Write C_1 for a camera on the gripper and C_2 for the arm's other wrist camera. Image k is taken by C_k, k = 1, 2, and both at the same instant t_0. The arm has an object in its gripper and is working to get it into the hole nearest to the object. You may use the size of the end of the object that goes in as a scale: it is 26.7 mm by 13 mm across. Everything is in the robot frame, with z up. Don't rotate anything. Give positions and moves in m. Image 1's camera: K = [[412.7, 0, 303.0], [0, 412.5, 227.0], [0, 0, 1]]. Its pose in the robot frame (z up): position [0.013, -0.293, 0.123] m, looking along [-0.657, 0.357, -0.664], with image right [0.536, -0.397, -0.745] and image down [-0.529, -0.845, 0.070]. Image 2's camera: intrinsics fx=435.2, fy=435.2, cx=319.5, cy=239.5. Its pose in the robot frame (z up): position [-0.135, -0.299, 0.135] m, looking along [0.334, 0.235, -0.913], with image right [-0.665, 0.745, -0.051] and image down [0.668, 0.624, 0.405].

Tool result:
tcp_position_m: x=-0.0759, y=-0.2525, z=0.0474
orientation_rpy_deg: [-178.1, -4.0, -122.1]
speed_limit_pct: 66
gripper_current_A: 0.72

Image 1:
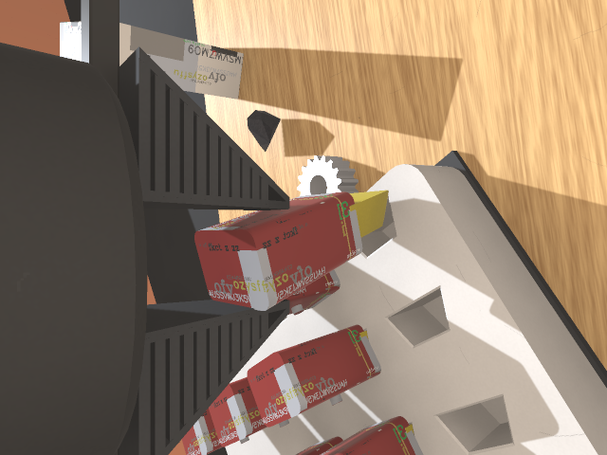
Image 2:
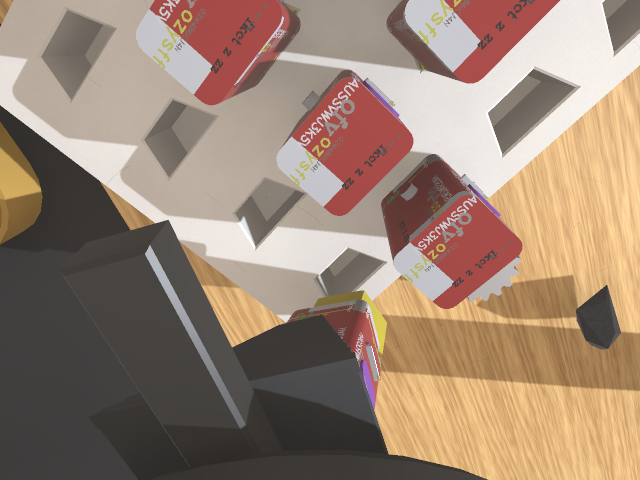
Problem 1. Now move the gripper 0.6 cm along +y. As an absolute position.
x=-0.0759, y=-0.2465, z=0.0474
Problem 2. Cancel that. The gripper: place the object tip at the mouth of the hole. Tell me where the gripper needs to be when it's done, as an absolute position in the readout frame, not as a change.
x=-0.0826, y=-0.2603, z=0.0433
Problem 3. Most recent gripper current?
0.72 A
